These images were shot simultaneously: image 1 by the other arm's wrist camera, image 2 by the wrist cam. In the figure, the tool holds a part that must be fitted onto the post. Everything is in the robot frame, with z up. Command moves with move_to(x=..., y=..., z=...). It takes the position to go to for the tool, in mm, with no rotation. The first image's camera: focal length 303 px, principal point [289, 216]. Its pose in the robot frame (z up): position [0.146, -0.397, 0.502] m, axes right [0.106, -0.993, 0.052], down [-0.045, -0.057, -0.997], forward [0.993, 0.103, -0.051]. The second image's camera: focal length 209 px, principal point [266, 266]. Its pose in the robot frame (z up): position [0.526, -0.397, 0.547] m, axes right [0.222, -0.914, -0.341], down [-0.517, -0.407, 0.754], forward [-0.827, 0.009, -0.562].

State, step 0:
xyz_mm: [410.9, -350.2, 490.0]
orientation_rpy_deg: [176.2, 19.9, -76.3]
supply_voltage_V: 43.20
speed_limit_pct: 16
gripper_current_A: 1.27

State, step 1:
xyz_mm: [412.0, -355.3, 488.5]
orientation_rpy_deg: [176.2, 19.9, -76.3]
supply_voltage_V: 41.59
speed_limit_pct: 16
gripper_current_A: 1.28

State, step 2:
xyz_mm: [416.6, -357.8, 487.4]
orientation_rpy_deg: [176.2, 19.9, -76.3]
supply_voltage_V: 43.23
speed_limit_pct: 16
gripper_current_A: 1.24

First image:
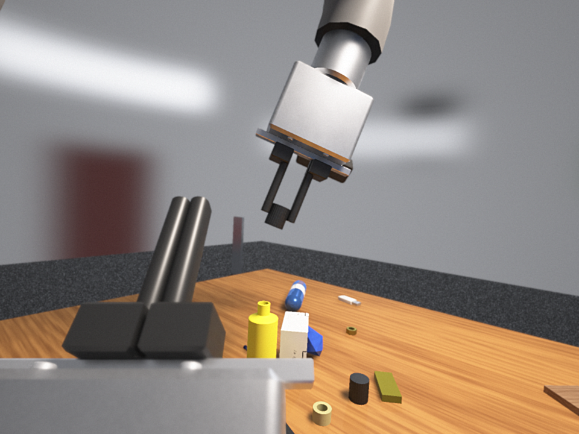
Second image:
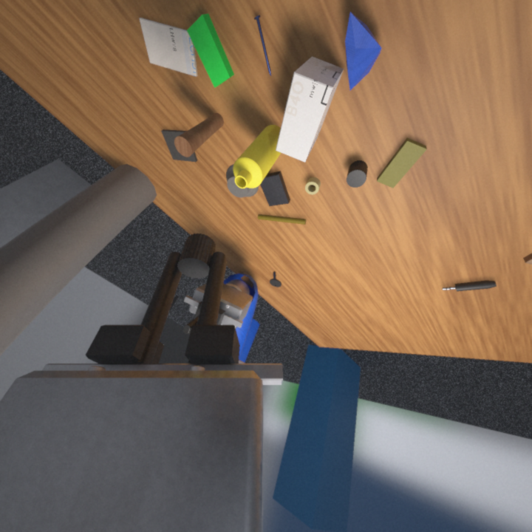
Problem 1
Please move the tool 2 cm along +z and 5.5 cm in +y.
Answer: move_to(x=416.6, y=-302.8, z=507.4)
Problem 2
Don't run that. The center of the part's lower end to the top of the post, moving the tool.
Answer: move_to(x=415.1, y=-353.0, z=416.2)
